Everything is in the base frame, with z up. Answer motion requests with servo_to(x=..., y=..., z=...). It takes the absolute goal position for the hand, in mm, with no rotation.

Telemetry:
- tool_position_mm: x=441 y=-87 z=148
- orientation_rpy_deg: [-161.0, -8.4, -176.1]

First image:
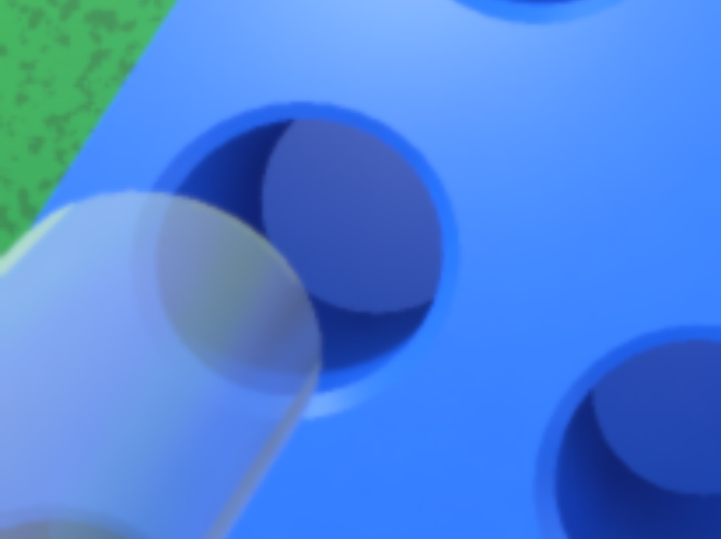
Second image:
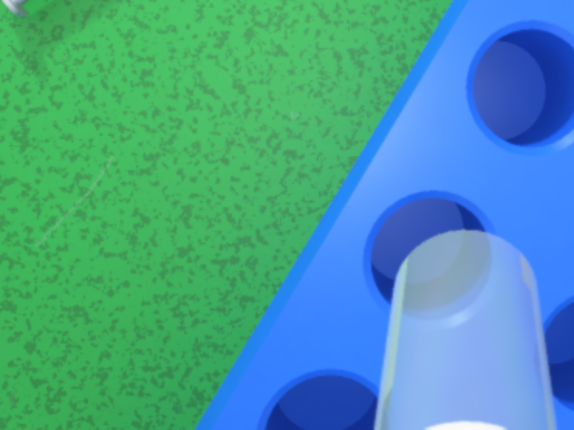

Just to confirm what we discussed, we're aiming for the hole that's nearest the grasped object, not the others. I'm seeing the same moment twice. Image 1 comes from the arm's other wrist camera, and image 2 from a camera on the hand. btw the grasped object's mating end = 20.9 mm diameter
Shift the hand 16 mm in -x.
servo_to(x=425, y=-87, z=148)

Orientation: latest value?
[-161.0, -8.4, -176.1]
